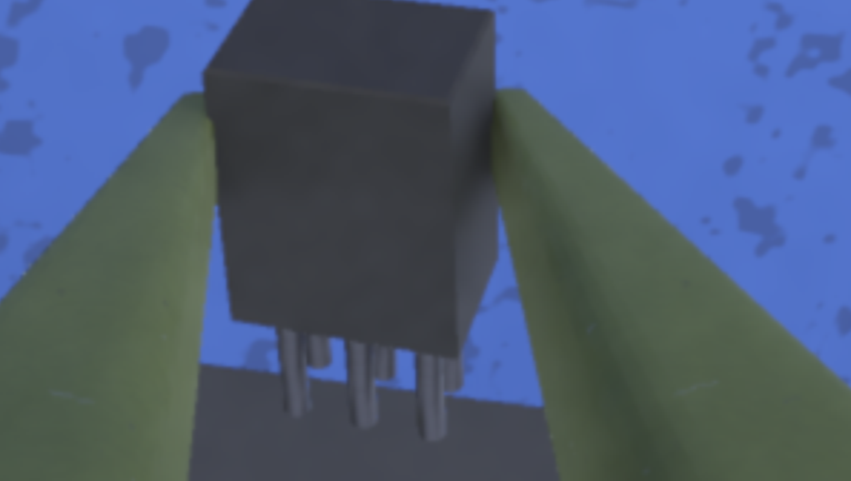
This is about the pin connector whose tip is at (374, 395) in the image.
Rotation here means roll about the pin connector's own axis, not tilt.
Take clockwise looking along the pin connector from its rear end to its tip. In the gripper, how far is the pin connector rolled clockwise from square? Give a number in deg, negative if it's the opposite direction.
+19
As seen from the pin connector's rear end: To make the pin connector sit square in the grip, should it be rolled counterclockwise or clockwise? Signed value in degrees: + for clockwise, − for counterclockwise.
-19
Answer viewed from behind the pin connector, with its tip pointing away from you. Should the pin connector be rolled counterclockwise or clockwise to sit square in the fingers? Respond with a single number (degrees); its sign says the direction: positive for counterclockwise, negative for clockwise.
+19
